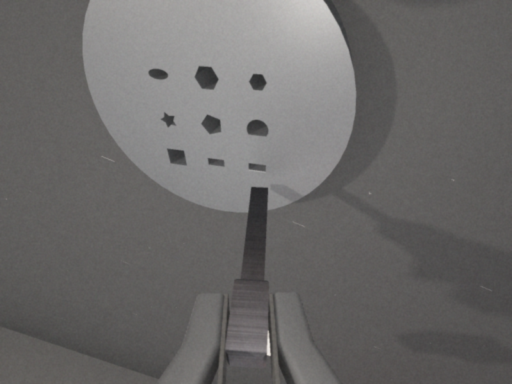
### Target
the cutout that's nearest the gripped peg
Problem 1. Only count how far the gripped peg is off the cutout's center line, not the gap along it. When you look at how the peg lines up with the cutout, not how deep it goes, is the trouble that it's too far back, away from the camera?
Yes

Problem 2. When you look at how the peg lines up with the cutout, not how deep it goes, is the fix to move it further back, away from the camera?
No

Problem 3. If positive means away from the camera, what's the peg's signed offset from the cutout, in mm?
+5 mm

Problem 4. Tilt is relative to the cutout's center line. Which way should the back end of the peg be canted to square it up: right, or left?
It should be canted left.

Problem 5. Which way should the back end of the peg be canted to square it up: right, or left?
It should be canted left.

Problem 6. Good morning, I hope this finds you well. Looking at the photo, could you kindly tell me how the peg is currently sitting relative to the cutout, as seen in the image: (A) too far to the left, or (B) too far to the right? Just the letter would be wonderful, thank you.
B

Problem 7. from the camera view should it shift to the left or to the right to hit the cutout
to the left

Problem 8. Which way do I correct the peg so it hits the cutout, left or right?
left
